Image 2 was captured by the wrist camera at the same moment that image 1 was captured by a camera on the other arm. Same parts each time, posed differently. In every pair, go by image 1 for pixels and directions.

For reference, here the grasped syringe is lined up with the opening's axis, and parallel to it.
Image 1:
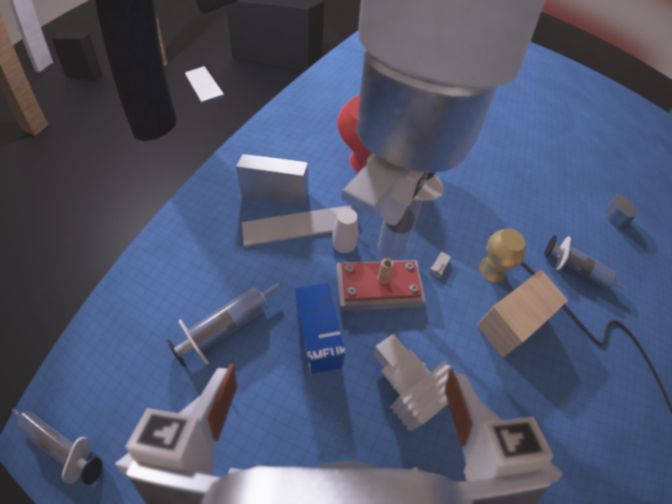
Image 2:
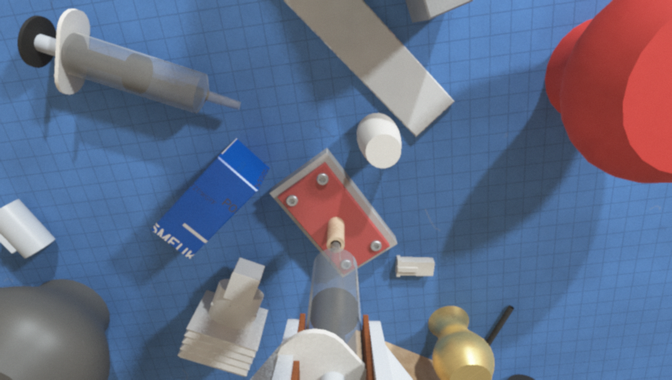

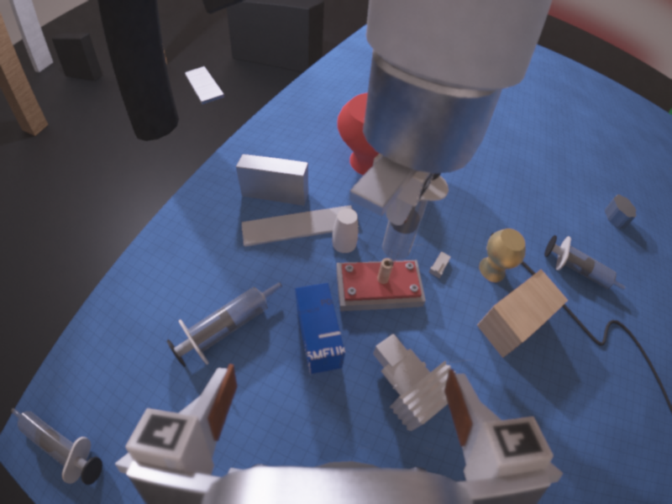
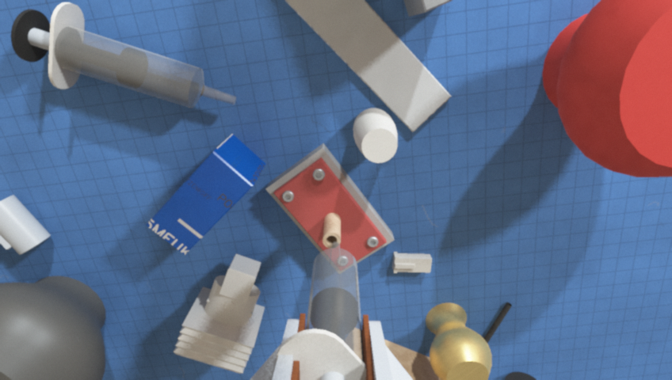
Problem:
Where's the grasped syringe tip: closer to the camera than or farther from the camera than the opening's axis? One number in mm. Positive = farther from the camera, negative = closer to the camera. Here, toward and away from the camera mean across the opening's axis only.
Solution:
1.2
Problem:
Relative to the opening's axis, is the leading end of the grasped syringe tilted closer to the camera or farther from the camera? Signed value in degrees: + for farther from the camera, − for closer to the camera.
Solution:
0
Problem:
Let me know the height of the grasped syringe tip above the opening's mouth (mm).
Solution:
0.2

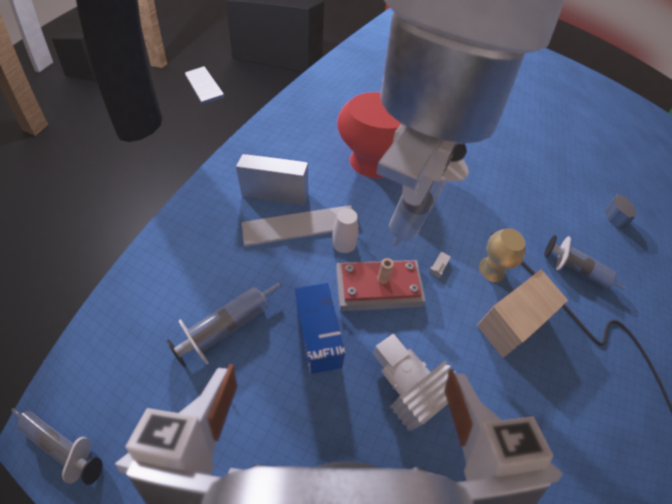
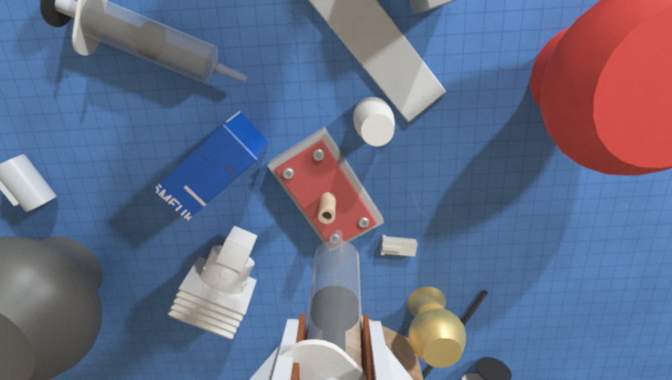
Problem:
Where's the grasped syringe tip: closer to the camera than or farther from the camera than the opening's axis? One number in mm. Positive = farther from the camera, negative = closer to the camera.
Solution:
5.4
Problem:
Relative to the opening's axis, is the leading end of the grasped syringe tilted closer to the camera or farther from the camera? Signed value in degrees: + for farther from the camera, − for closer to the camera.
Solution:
2
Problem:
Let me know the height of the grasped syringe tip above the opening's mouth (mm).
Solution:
17.1
